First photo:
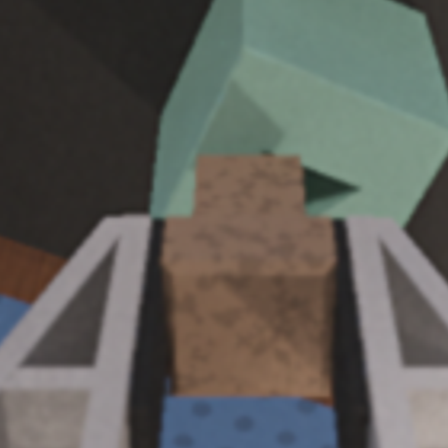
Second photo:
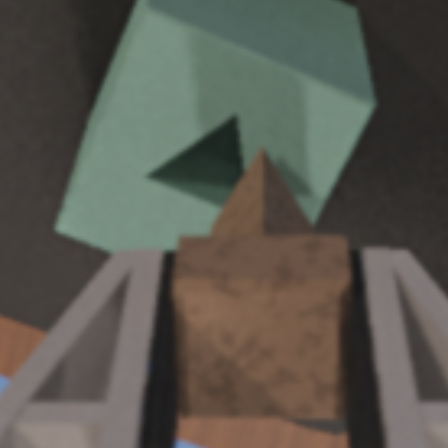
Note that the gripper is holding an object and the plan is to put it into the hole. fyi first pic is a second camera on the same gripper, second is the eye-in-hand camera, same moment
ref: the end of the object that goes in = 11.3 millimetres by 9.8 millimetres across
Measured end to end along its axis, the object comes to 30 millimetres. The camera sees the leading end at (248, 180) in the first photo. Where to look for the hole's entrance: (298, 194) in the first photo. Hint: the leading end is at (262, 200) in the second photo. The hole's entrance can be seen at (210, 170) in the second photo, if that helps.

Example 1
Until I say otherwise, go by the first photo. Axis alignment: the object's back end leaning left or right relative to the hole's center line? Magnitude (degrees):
0 deg
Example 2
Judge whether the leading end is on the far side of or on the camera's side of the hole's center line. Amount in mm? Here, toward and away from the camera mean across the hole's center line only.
Camera's side, 3.0 mm
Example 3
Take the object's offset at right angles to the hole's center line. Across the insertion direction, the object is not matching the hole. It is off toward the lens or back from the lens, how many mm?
Toward the lens, 3.0 mm.
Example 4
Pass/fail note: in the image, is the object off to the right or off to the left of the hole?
Off to the left
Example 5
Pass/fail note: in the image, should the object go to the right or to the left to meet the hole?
To the right
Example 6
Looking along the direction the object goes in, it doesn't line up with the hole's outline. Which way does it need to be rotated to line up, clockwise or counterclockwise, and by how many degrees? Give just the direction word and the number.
clockwise 24
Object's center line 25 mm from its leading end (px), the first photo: (248, 307)
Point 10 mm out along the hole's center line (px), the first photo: (301, 243)
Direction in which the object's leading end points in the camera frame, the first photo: [0.00, -0.53, 0.85]
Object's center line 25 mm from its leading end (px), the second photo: (262, 327)
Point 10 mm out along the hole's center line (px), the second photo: (206, 211)
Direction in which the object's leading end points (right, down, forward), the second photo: [0.00, -0.53, 0.85]
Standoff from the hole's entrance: 1.7 mm
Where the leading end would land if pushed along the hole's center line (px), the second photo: (262, 193)
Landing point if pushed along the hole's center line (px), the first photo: (248, 173)
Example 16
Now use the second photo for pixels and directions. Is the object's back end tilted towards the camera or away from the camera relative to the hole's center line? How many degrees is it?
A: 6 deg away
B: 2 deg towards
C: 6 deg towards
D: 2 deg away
D
